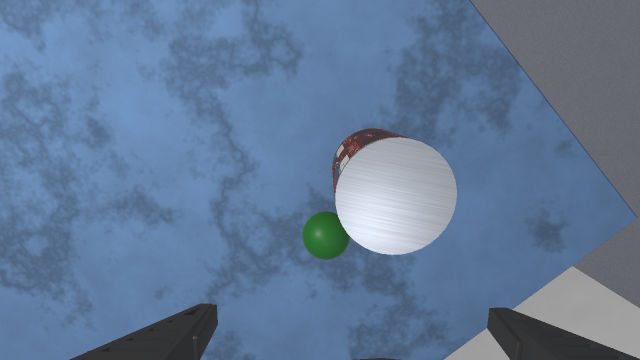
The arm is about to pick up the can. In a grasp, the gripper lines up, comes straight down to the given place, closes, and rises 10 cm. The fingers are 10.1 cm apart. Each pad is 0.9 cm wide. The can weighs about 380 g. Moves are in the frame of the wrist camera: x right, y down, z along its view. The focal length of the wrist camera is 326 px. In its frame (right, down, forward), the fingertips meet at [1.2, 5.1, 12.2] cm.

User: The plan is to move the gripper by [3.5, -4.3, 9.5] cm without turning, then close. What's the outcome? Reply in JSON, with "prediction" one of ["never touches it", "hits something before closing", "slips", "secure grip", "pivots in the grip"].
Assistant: {"prediction": "secure grip"}
